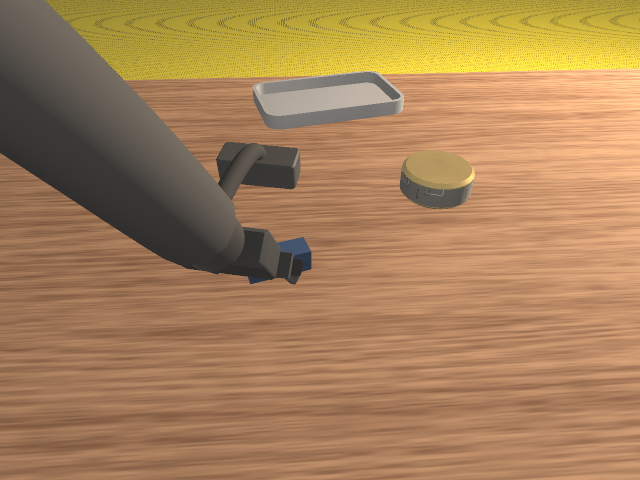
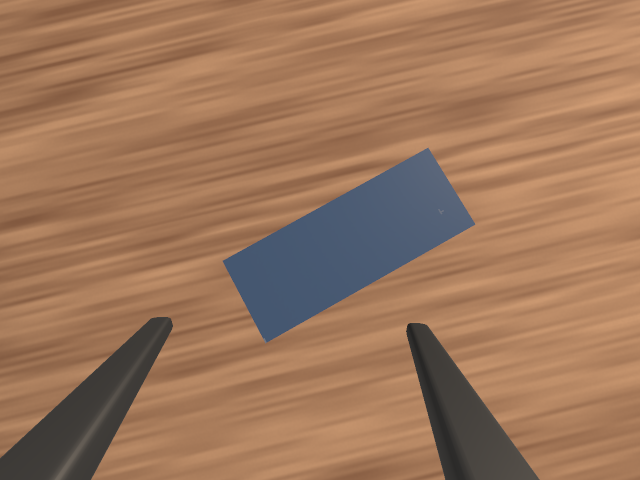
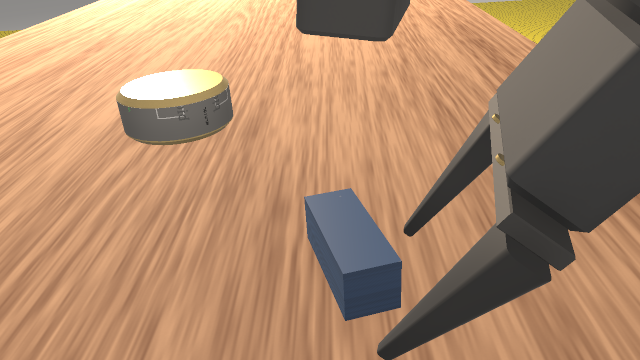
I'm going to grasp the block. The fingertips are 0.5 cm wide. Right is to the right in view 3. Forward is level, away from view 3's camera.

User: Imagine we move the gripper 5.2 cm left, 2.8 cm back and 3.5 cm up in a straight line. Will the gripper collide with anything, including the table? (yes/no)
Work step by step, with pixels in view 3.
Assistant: Path of the gripper's tip: [396, 283] to [250, 262]
Height above the table: 0.9 cm to 4.4 cm
After 2.1 cm, a finger hits the block at [371, 224].
Answer: yes
